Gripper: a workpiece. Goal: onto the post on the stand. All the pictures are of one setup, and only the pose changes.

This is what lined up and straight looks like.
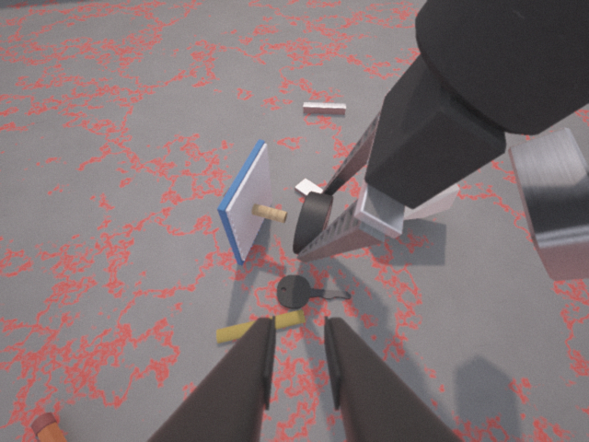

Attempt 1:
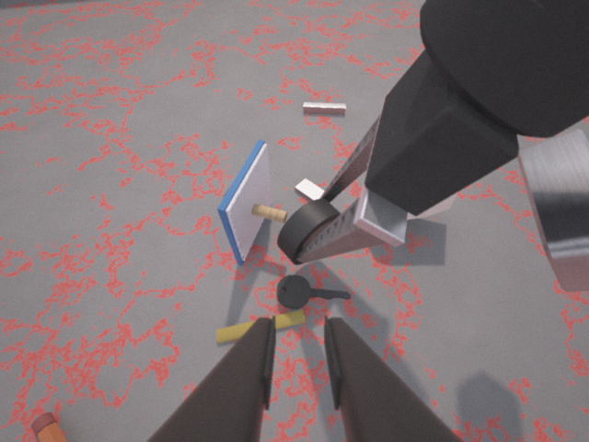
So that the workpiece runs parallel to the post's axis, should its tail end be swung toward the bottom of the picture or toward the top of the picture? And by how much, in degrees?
28° up

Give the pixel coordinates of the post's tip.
x=285, y=217

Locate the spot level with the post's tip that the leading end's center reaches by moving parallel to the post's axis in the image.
x=283, y=218

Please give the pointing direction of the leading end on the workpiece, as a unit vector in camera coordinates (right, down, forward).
[-0.63, -0.65, 0.42]

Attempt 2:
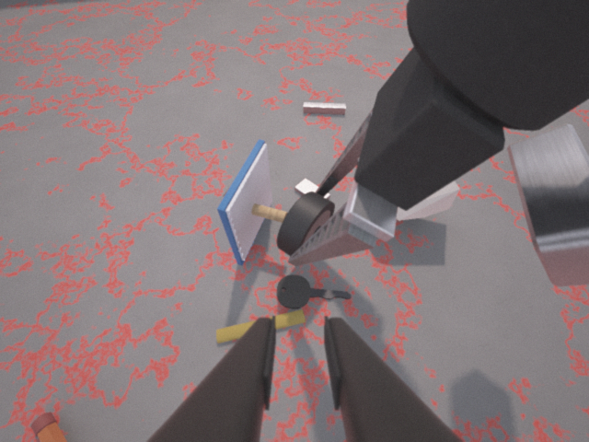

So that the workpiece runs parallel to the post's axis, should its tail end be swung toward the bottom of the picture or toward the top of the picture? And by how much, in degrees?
15° up

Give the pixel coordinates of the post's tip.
x=285, y=217

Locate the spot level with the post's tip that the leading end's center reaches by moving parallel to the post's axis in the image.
x=283, y=216

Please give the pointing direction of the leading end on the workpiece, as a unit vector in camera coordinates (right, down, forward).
[-0.81, -0.49, 0.32]

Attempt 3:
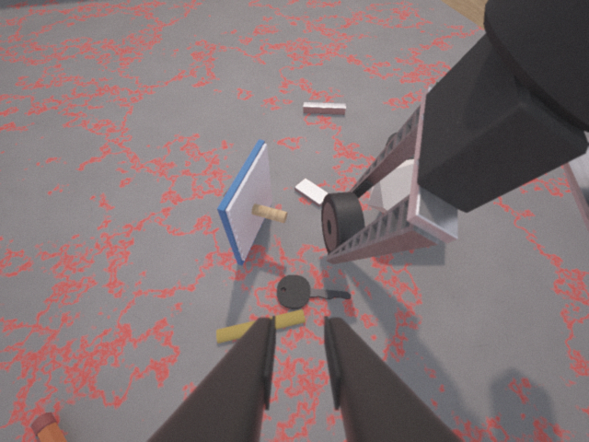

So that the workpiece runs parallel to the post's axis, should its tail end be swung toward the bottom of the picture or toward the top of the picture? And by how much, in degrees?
20° down

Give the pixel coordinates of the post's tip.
x=285, y=217

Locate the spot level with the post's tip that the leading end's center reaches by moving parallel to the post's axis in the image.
x=284, y=215

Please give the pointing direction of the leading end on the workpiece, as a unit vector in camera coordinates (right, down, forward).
[-0.99, 0.10, -0.13]

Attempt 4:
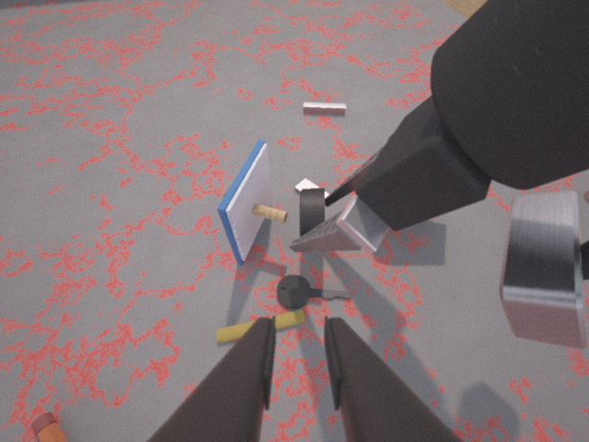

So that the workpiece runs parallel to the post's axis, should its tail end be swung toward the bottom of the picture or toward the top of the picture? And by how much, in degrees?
15° down

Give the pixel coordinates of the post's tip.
x=285, y=217

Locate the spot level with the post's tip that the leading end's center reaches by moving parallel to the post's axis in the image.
x=287, y=216

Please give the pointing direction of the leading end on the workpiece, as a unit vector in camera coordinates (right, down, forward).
[-0.99, 0.00, 0.11]

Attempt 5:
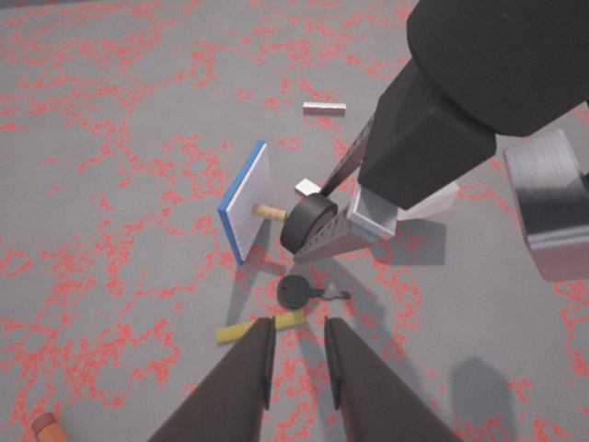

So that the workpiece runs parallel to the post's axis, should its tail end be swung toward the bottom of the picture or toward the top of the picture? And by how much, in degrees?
18° up

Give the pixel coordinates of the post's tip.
x=285, y=217

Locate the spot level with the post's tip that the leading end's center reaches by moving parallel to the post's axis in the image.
x=286, y=215

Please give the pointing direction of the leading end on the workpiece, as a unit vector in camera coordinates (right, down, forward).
[-0.77, -0.53, 0.37]

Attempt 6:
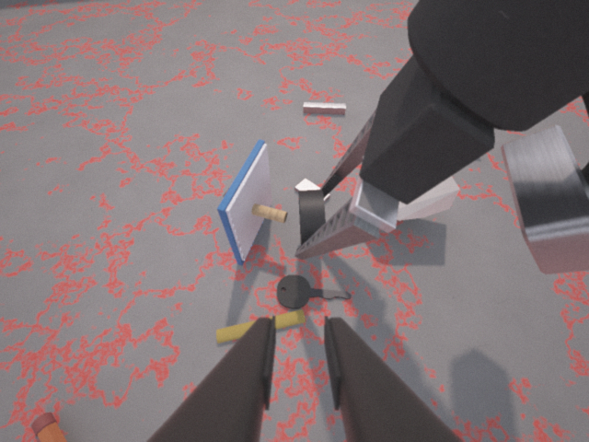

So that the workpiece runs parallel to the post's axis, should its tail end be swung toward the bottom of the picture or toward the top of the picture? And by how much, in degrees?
18° down

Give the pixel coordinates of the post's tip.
x=285, y=217

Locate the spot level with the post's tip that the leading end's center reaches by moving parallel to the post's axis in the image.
x=285, y=218

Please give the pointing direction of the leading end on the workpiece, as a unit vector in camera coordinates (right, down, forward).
[-1.00, 0.05, 0.02]

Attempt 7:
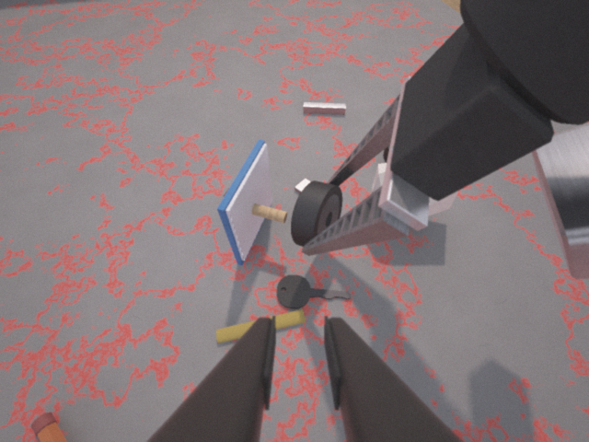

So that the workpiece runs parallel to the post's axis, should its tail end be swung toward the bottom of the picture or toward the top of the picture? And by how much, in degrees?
2° up

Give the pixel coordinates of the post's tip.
x=285, y=217

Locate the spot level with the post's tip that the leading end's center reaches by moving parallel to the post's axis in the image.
x=286, y=207

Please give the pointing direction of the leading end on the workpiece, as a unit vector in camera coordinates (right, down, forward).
[-0.86, -0.27, 0.43]
